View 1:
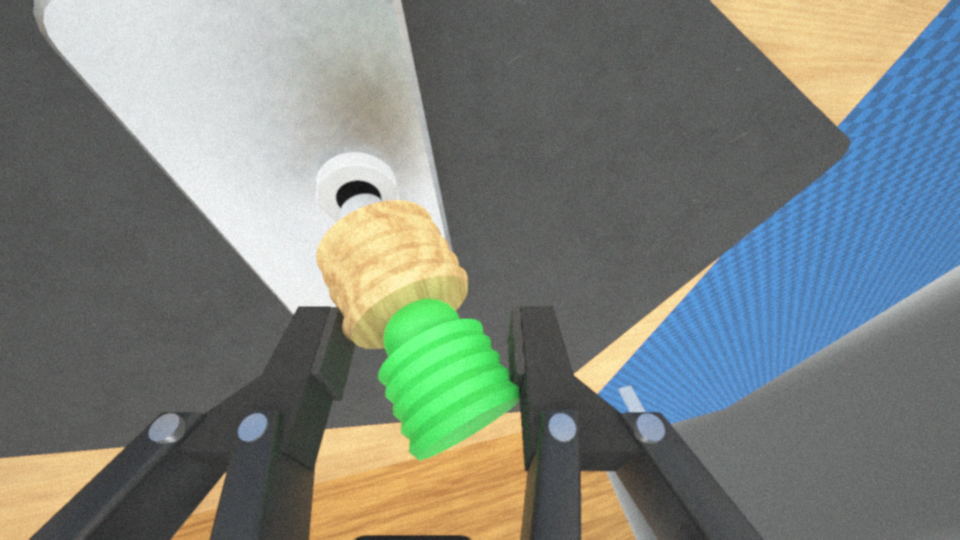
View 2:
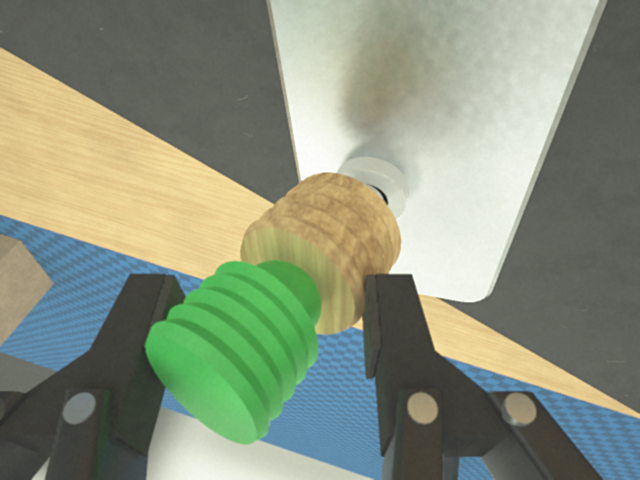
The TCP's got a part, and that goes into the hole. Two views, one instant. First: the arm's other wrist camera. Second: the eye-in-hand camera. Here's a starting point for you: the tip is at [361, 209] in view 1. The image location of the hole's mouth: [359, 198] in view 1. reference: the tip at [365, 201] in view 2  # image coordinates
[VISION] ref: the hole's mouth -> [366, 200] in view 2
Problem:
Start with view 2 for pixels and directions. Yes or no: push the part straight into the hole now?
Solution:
No. Tilt the part's tail end 15° to the right and 8° away from the viewer, pivoting on its tip. Move the part 1.9 mm away from the viewer. Then slide it straight in.
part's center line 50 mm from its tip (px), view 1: [436, 359]
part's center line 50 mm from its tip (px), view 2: [259, 325]
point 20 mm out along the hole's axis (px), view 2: [350, 252]
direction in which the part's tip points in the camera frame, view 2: [0.49, -0.55, 0.68]
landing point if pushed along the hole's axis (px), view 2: [367, 195]
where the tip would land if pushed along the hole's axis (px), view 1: [360, 203]
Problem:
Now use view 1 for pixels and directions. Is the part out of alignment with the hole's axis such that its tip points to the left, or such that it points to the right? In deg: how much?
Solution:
left, 15°
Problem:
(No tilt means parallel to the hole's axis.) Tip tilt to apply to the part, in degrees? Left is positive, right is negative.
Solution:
-15°
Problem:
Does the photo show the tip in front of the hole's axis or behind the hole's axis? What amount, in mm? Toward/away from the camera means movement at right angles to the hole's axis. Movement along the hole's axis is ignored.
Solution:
behind, 1.9 mm
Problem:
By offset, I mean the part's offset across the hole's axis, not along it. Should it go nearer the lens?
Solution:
Yes
